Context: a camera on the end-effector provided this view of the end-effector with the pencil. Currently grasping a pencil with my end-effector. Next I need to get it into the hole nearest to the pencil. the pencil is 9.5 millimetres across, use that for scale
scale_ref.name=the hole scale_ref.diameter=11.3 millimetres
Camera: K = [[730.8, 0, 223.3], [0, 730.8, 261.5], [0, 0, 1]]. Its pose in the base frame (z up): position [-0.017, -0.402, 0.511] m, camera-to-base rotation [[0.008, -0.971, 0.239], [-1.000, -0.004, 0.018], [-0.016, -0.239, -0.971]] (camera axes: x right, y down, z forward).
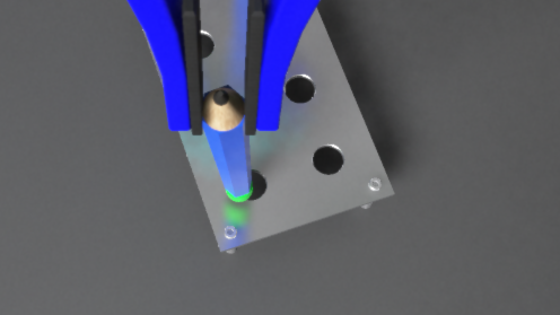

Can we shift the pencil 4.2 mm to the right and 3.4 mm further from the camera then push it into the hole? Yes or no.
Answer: No. Tilt the pencil's tail end 12.7° further from the camera, pivoting on its lower end. Then make that move, and slide it straight in.
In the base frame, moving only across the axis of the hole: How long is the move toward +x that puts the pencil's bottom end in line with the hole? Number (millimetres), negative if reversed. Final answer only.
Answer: +3.3
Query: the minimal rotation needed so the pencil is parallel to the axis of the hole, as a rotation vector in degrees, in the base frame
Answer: [2, 13, 0]
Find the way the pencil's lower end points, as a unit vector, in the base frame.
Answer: [0.22, -0.03, -0.98]
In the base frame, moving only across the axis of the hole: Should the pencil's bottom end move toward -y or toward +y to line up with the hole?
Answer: -y
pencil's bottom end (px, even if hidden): (239, 188)
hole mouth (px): (251, 184)
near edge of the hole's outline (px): (250, 199)
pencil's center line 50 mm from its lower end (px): (235, 167)
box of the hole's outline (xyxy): [235, 170, 266, 199]
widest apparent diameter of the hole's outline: 31 px
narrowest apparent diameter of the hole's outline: 29 px
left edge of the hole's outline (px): (235, 184)
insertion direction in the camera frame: [0.02, 0.24, 0.97]
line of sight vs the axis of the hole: 19.9°
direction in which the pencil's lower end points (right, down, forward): [0.05, 0.02, 1.00]
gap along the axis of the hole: 4.7 mm
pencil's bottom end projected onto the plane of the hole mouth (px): (239, 193)
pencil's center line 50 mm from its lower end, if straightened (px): (240, 130)
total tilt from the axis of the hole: 12.8°
